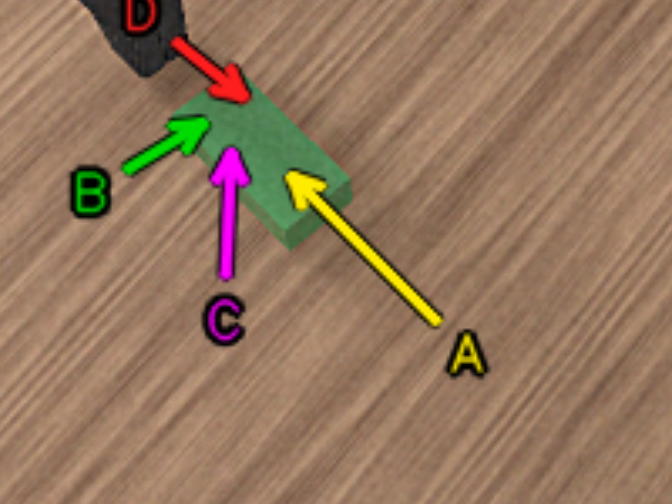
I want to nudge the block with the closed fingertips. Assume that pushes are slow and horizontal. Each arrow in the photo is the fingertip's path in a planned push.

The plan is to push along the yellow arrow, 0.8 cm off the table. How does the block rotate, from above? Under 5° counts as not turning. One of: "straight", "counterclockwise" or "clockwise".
straight
